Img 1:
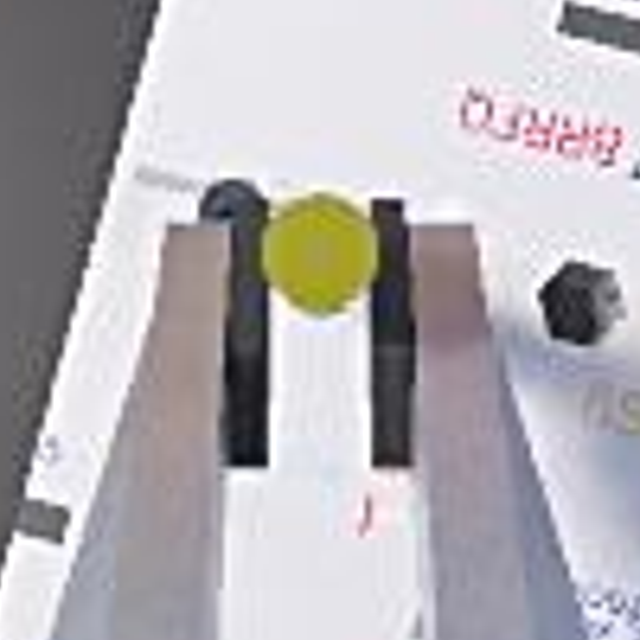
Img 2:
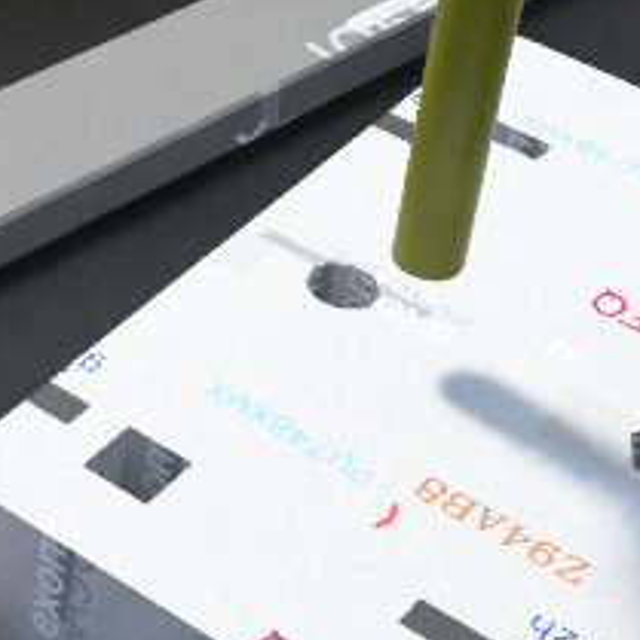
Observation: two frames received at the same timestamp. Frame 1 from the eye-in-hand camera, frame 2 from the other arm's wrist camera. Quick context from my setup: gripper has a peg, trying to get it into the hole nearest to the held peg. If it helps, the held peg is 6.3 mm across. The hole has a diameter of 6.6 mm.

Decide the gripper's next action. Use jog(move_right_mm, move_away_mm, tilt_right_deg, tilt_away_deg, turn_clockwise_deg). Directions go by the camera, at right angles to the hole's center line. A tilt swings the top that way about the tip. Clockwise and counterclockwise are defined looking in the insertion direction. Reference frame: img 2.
jog(-6.5, 8.4, 1, 4, 0)
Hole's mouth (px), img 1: (233, 214)
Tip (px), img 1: (319, 282)
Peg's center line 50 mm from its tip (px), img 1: (319, 264)
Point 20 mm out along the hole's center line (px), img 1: (227, 182)
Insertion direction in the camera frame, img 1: [-0.01, 0.22, 0.97]
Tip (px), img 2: (428, 255)
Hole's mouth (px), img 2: (344, 284)
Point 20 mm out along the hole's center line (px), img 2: (381, 104)
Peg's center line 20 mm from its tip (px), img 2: (466, 67)
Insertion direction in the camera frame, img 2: [-0.07, 0.81, 0.58]
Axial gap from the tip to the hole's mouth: 12 mm
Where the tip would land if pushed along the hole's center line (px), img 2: (404, 359)
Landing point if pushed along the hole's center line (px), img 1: (318, 295)

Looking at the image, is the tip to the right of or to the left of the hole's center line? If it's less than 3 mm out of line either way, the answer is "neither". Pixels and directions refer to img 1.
Right

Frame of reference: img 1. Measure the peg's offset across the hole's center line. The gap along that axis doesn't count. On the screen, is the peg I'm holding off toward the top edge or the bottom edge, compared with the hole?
bottom

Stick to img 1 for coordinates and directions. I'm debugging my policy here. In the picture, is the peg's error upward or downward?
Downward
